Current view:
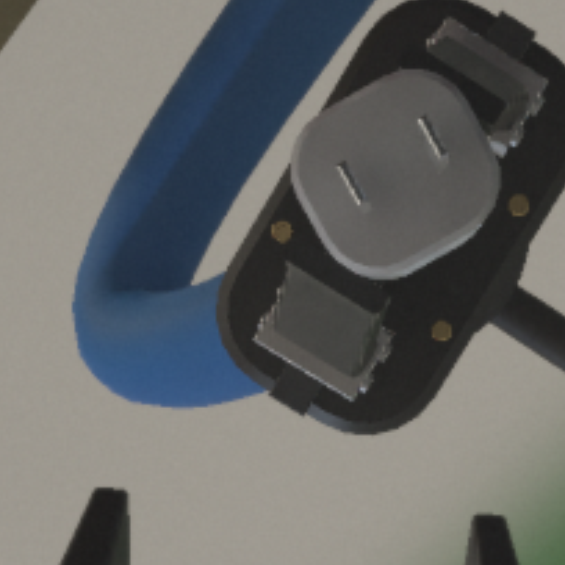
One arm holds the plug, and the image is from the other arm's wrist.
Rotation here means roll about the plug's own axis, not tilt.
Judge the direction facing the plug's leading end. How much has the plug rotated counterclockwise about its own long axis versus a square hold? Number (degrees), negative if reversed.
-29
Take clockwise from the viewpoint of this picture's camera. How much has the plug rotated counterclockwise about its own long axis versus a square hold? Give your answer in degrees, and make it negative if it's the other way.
-29
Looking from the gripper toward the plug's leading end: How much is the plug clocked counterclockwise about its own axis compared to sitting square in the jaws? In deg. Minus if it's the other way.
+29
